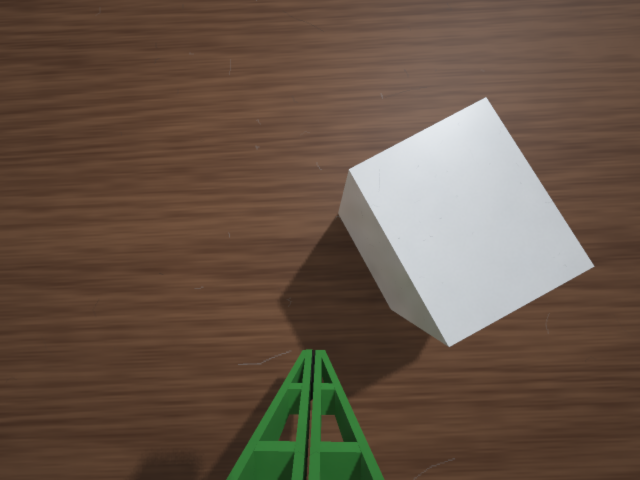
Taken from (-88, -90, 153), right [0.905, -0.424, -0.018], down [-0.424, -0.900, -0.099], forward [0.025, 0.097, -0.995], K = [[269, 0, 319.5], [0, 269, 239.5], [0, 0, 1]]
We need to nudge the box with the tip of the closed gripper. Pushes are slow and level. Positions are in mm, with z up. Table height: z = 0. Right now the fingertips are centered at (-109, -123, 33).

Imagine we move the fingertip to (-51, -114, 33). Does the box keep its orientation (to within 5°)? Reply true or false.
false

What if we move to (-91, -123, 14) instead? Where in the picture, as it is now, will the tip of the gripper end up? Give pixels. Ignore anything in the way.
(347, 328)
